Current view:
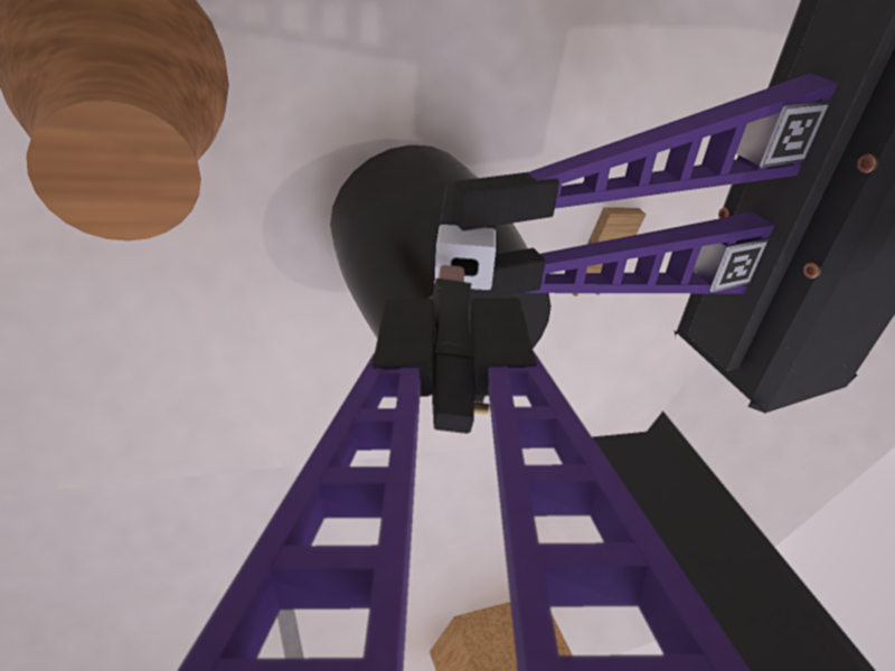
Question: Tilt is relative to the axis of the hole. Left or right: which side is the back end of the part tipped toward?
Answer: Right
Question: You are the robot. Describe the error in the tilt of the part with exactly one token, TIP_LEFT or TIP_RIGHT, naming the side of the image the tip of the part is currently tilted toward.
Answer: TIP_LEFT
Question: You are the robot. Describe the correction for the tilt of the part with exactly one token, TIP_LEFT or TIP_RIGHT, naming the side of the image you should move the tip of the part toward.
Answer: TIP_RIGHT
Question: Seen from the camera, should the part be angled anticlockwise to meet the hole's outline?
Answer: Yes
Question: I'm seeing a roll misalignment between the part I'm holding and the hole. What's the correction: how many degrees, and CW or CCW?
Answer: 7° CCW
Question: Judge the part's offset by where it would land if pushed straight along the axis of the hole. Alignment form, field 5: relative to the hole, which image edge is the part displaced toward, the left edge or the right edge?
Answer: Left edge
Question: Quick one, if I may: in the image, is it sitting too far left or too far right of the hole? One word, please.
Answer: left
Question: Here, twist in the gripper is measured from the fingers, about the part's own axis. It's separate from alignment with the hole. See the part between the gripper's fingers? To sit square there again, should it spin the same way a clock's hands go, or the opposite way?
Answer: It should spin the opposite way to a clock's hands, by 11°.
